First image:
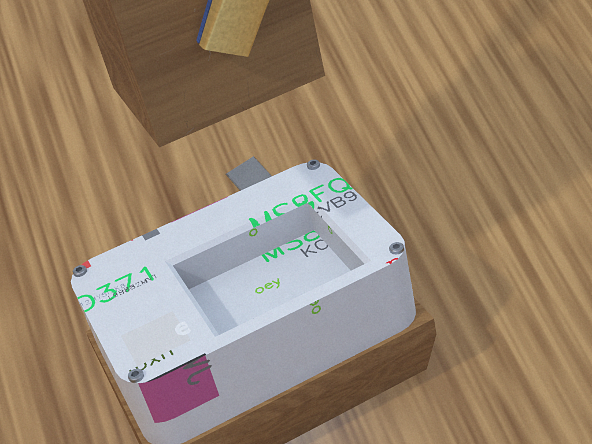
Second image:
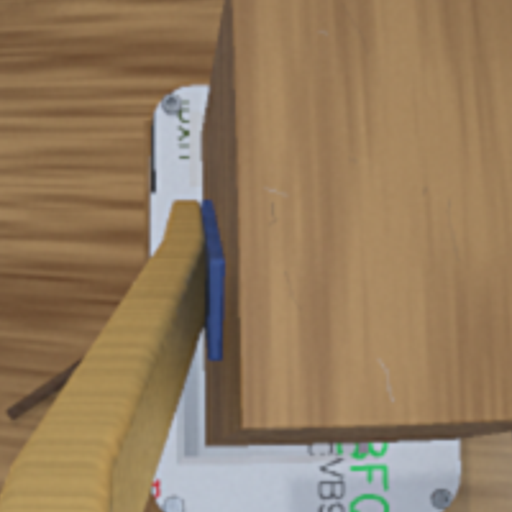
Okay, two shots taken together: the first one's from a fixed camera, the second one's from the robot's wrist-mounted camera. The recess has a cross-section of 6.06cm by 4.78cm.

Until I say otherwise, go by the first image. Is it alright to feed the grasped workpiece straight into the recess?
Yes. It's lined up and straight, so guide it straight in.
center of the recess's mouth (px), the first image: [265, 261]
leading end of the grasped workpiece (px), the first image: [216, 82]
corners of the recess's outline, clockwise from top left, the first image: [171, 261], [306, 198], [364, 260], [218, 331]
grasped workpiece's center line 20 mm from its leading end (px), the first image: [201, 30]
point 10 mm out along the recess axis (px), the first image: [259, 241]
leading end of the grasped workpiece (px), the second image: [327, 285]
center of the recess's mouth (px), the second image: [276, 338]
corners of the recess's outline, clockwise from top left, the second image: [182, 223], [362, 223], [370, 453], [184, 456]
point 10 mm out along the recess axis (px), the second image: [281, 332]
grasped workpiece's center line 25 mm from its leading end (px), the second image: [352, 258]
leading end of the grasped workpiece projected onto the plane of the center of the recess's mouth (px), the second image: [276, 339]
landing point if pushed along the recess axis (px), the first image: [266, 260]
